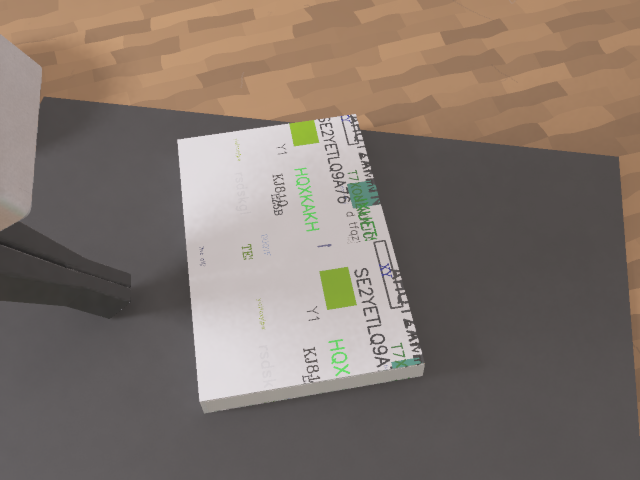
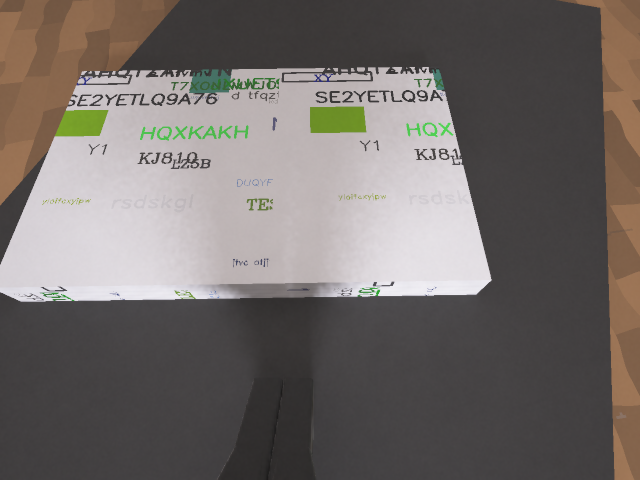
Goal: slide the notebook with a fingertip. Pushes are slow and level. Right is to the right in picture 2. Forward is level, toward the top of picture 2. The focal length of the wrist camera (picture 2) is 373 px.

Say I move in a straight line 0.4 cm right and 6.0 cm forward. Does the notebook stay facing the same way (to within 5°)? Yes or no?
No
